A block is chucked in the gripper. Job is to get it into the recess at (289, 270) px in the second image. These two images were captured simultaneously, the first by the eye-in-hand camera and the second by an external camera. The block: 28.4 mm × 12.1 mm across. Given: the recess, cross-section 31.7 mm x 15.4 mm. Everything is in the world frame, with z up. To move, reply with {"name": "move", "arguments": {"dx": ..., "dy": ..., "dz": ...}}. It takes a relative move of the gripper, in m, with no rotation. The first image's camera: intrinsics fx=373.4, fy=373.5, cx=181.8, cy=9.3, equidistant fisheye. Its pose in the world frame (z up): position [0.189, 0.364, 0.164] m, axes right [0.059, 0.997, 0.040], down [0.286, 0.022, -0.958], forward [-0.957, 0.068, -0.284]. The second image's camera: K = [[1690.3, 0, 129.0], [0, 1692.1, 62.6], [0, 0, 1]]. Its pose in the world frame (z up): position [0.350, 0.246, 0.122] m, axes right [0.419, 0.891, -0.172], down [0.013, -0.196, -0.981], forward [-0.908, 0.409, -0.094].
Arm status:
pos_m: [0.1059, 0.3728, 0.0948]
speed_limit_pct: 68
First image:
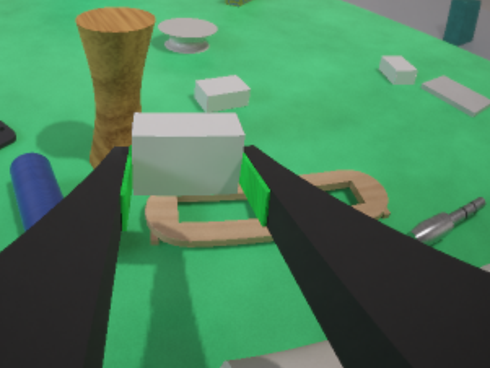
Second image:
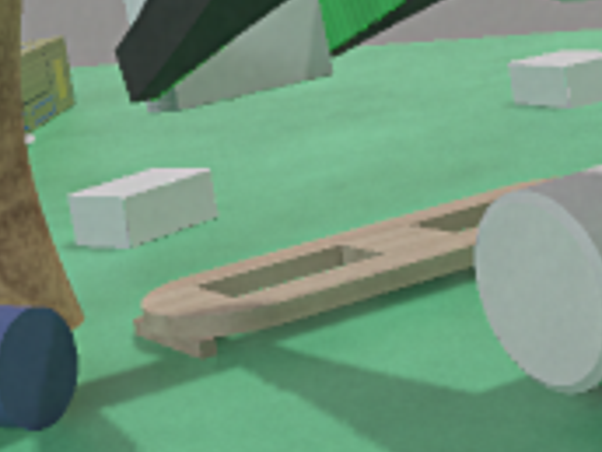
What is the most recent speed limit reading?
68%
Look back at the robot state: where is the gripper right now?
[0.1059, 0.3728, 0.0948]
